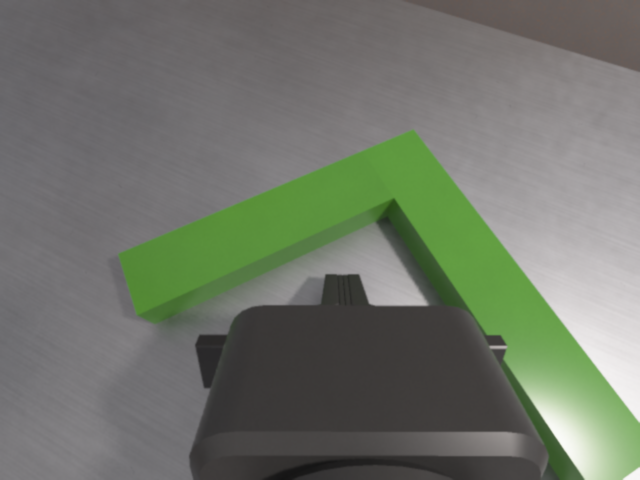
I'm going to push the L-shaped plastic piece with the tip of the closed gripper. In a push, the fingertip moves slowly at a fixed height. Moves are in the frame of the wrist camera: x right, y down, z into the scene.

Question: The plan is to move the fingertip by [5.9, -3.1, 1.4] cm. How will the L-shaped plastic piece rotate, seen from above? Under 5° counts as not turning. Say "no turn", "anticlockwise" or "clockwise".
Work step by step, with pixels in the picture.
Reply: The push goes from [342, 282] to [463, 214].
In the picture, it goes mostly right.
The center of mass is at [382, 260].
The push's line passes through the center of mass.
Pushing right, through the center of mass, slides it with almost no turn.
Answer: no turn
